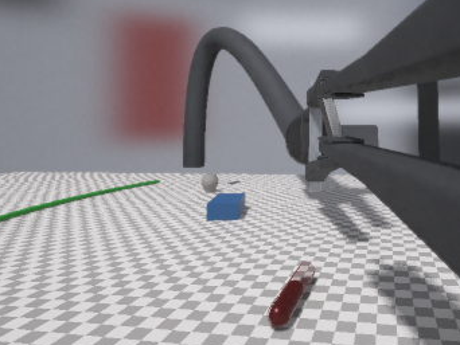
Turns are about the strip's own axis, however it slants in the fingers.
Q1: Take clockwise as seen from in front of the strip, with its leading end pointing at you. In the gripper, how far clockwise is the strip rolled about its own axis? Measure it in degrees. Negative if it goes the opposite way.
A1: 16
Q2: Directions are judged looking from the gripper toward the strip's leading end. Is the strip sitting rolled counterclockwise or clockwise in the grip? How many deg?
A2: counterclockwise, 16°
